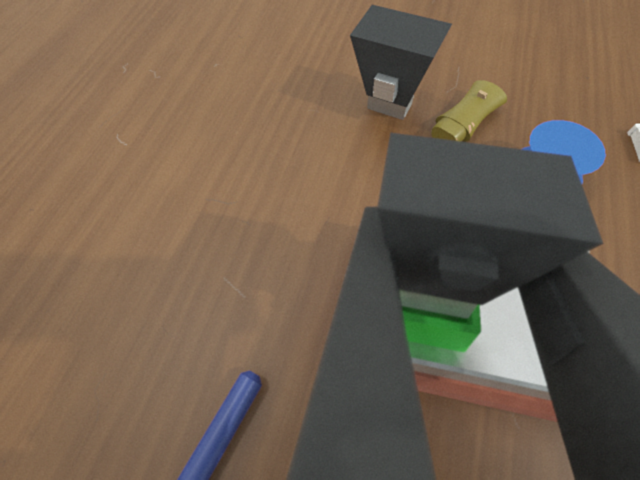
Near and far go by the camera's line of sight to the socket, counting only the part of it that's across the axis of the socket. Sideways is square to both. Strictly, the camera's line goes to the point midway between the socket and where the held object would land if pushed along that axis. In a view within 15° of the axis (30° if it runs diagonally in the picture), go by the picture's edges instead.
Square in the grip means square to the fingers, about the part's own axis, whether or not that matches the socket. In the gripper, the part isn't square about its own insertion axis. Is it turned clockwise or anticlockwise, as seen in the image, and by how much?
clockwise, 13°
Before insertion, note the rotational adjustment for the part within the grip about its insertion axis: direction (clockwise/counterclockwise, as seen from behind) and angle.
Counterclockwise, 13°
